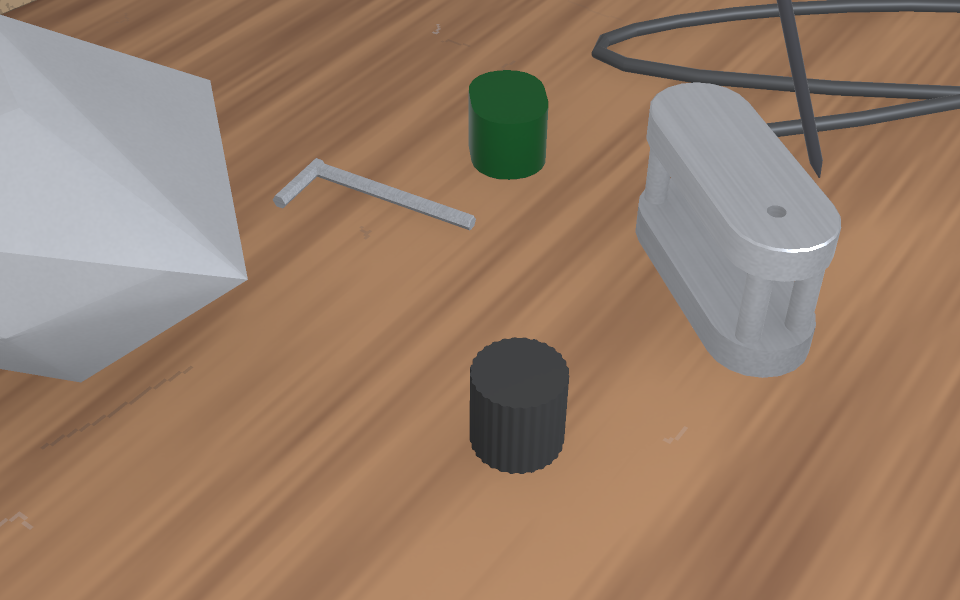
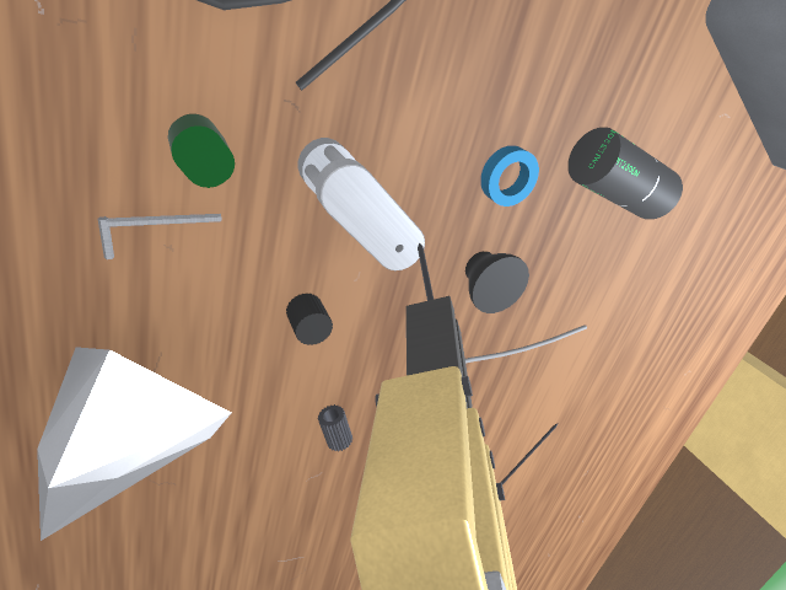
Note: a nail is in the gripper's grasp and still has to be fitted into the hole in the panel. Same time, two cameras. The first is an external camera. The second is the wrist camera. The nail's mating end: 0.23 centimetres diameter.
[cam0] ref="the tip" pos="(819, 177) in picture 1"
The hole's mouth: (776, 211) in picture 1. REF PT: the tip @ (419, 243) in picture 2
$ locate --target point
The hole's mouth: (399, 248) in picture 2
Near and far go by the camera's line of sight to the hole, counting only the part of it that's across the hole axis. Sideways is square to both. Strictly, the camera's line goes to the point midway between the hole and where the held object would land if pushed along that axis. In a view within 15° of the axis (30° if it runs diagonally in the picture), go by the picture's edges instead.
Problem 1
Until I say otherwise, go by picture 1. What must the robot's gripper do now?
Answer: Swing the nail's rear end 20 degrees to the right, pivoting on its tip. Shift the nail 6.1 mm to the left and 4.1 mm toward the viewer. Then guide it straight in.
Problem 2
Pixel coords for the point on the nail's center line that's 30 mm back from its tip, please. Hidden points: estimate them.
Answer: (790, 31)
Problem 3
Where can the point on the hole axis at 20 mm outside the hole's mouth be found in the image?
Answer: (796, 120)
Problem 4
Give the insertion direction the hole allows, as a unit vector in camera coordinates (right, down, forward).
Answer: [-0.01, 0.74, 0.67]
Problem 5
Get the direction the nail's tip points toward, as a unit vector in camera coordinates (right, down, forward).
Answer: [0.32, 0.76, 0.56]
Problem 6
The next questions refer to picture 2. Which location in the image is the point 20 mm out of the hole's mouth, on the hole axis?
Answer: (420, 272)
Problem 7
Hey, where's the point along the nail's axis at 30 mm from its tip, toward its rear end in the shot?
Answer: (427, 286)
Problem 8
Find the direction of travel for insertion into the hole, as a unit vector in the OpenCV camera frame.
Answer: [-0.39, -0.52, 0.76]
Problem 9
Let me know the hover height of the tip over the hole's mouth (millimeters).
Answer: 6.3 mm
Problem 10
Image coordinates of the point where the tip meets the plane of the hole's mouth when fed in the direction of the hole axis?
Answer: (412, 236)
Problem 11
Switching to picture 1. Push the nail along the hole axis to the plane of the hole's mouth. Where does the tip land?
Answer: (812, 204)
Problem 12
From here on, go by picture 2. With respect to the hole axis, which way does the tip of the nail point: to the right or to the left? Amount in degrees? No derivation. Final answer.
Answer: right, 16 degrees
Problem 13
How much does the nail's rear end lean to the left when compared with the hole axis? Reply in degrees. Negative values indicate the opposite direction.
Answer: +16
